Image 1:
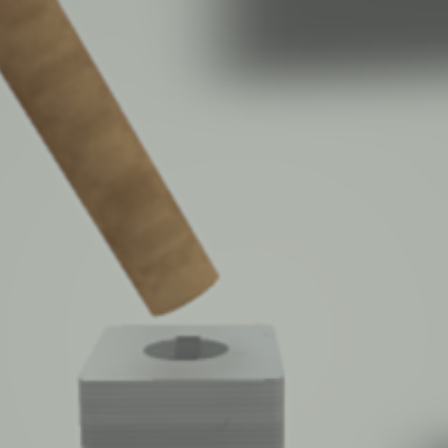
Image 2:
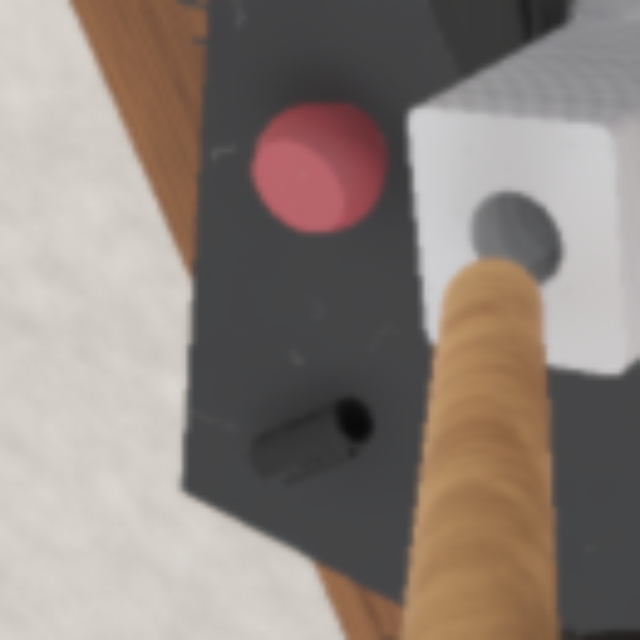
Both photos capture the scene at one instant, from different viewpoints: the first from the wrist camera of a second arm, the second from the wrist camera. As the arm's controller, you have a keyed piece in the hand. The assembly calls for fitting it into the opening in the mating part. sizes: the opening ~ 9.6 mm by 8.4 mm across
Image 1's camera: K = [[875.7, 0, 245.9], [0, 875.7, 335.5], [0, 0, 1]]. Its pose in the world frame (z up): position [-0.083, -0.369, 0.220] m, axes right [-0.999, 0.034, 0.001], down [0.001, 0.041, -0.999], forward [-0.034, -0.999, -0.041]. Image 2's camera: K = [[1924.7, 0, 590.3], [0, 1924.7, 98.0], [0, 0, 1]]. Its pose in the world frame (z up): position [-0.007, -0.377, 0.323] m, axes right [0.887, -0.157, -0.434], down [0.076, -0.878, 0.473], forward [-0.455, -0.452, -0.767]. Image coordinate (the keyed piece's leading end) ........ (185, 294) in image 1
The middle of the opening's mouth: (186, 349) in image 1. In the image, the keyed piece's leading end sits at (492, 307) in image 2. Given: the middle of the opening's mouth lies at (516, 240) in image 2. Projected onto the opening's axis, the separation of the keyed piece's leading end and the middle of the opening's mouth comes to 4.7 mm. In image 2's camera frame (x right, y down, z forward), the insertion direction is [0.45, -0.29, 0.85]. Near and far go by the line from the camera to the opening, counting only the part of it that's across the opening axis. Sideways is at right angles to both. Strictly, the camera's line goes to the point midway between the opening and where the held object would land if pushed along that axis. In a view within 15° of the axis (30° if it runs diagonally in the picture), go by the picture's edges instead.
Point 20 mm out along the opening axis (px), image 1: (181, 138)
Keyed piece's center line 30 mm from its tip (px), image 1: (16, 15)
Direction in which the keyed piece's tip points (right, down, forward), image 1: [0.49, 0.82, 0.30]
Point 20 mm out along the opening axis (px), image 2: (378, 340)
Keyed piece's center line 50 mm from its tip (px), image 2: (481, 616)
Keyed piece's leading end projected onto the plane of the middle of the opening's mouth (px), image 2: (521, 285)
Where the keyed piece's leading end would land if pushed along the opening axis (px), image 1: (186, 339)
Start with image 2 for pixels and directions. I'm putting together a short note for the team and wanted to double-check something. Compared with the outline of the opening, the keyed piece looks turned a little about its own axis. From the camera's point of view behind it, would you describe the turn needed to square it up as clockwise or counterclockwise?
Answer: Clockwise
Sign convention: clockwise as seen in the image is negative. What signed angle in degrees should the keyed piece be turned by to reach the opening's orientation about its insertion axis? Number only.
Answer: -22
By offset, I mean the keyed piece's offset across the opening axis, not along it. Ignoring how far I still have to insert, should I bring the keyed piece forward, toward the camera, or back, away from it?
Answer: I should bring it forward.
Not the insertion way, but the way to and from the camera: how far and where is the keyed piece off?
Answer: 2.2 mm too far from the camera
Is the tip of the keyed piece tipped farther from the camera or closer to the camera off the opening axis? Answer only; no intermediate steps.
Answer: Farther
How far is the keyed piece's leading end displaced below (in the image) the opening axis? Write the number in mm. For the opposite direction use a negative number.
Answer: 3.0
